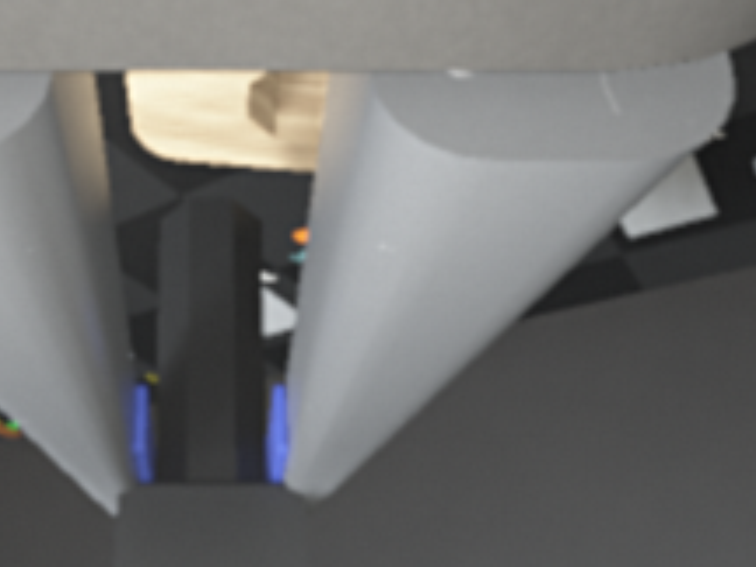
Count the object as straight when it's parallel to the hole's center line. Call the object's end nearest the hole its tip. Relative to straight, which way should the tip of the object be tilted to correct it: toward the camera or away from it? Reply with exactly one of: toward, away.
toward

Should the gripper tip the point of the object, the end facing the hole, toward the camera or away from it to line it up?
Toward the camera

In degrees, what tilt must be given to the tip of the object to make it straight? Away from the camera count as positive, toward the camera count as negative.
-10°

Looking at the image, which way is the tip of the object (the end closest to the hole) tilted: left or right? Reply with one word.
left

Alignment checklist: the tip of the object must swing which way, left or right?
right

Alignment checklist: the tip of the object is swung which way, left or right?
left

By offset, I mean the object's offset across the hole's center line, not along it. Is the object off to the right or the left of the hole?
It's off to the left.

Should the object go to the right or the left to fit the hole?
It should go to the right.

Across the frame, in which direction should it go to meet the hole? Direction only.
right
